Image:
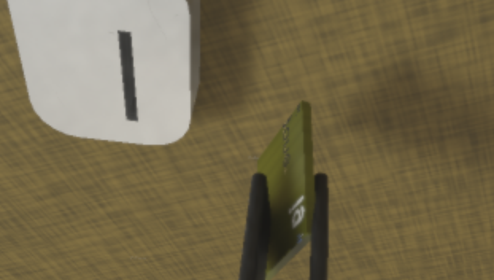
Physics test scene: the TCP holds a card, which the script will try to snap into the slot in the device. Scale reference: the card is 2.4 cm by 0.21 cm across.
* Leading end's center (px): [282, 132]
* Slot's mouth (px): [128, 78]
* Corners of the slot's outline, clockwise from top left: [117, 30], [131, 32], [138, 121], [126, 120]
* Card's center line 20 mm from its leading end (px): [283, 209]
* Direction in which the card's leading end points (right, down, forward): [-0.08, -0.84, 0.53]
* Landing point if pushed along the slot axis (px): [284, 110]
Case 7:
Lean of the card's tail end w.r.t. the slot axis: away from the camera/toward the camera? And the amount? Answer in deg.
10 deg away
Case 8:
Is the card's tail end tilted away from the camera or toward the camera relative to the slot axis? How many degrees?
10 deg away
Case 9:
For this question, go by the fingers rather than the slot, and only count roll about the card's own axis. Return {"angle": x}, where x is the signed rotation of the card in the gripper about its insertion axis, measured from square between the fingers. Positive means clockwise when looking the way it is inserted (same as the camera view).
{"angle": 29}
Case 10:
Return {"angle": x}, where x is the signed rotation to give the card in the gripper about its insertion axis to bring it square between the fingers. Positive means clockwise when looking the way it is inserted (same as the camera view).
{"angle": -29}
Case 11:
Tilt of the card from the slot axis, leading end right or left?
Left
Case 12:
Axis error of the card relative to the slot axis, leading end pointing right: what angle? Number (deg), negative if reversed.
-7
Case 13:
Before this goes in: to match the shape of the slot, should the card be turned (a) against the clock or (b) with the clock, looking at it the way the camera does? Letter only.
a
